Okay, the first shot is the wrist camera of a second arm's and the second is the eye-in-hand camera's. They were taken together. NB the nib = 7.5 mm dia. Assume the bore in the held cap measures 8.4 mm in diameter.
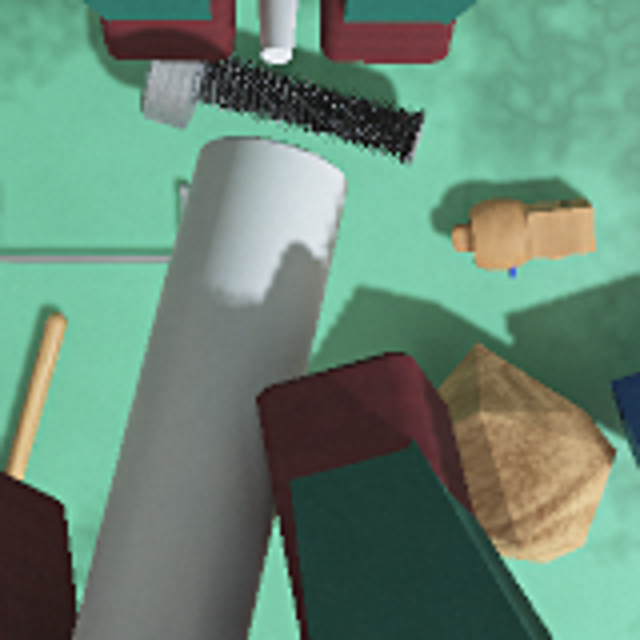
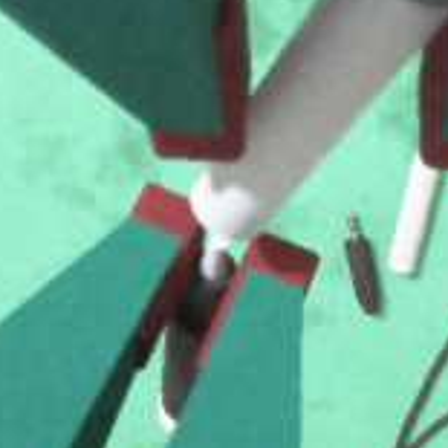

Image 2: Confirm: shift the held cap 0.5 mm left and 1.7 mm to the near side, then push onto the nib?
No. Swing the held cap's back end 13° left and 2° to the near side, pivoting on its leading end. Then make that move, and push it straight on.
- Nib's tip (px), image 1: (277, 55)
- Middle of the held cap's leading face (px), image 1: (273, 168)
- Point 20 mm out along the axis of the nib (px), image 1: (275, 306)
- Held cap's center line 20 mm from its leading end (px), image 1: (209, 433)
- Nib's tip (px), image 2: (219, 241)
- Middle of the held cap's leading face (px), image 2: (231, 202)
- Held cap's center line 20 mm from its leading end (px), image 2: (289, 125)
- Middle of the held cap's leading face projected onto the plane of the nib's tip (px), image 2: (225, 231)
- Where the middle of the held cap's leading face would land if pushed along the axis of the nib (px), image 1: (274, 68)
